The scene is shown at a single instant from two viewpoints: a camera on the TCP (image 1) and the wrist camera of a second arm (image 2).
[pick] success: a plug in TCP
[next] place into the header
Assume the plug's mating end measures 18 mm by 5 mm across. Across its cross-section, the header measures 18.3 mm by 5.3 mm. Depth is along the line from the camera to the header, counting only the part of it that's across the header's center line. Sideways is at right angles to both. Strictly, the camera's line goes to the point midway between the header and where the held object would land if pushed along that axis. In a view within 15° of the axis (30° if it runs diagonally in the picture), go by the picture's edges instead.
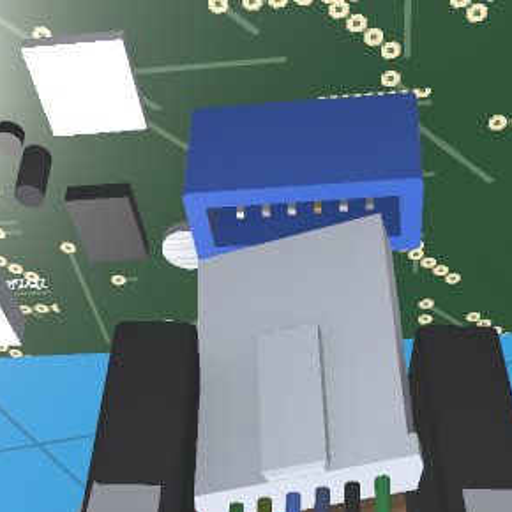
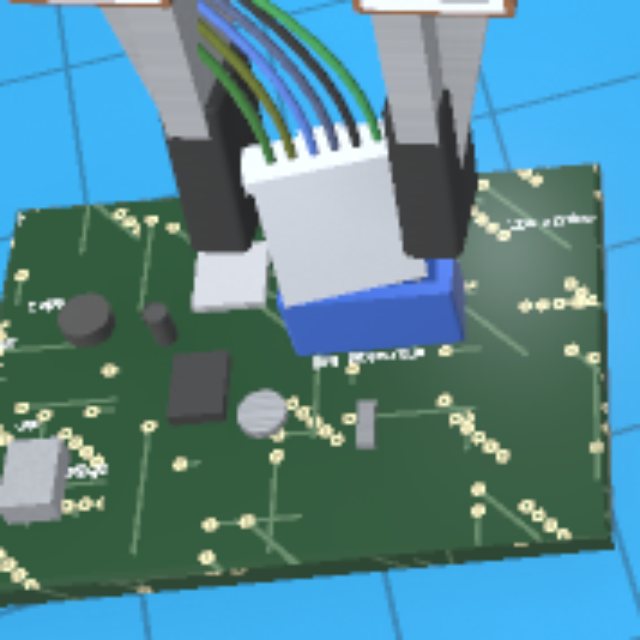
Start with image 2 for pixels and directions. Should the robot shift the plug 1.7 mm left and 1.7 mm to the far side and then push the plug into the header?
Not yet. That move goes the wrong way. Swing the plug's back end 3.2 degrees left, pivoting on its leading end. Twist it 11.9 degrees clockwise, as seen from its back end. Shift the plug 1.7 mm right and 1.7 mm to the far side. Then push it straight in.
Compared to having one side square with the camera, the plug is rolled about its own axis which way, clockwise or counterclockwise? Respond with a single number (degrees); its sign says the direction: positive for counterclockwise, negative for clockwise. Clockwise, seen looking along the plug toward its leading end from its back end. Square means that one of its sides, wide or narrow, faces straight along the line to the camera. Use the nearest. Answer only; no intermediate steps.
-0.9
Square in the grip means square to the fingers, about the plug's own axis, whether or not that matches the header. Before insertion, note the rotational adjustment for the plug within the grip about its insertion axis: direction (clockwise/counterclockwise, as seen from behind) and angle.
Clockwise, 18.9°
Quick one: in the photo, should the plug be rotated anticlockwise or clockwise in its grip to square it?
It should be rotated clockwise in its grip.
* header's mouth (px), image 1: [304, 222]
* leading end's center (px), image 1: [294, 252]
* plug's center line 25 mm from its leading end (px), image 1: [307, 477]
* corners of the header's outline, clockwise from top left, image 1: [205, 208], [401, 195], [400, 236], [214, 247]
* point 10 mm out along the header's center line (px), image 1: [303, 304]
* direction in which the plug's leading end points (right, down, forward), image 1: [-0.03, -0.87, 0.50]
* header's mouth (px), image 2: [366, 270]
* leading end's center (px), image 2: [353, 277]
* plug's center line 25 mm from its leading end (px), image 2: [326, 157]
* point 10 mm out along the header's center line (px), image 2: [351, 225]
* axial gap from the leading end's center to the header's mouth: 1.8 mm
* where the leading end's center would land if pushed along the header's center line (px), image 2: [356, 285]
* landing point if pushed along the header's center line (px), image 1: [294, 238]
